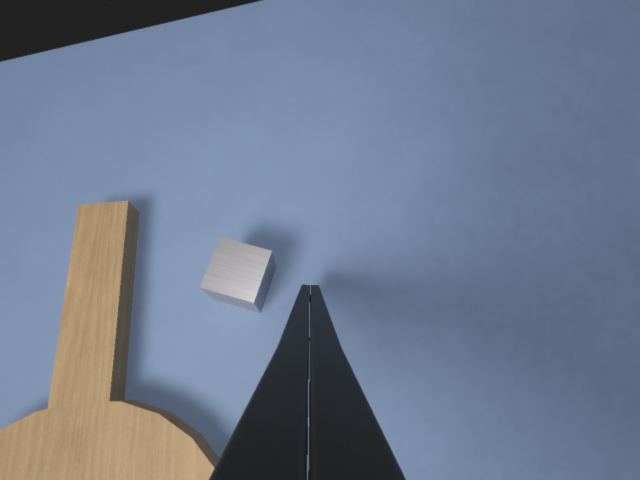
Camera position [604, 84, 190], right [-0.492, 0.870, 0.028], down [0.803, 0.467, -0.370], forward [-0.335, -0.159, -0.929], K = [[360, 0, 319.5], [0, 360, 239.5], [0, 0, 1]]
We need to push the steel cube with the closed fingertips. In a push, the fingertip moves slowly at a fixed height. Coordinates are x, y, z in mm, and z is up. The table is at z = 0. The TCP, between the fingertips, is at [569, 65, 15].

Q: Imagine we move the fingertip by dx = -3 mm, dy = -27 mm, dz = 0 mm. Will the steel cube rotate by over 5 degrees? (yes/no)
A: yes

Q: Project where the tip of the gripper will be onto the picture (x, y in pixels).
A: [266, 264]

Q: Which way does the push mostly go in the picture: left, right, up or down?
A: left

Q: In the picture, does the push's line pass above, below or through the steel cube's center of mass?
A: Above it

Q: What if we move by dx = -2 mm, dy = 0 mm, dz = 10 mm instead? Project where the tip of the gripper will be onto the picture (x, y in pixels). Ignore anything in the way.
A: [312, 286]

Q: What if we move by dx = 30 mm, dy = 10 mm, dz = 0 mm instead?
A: [295, 362]

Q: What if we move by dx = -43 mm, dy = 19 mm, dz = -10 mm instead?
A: [379, 249]
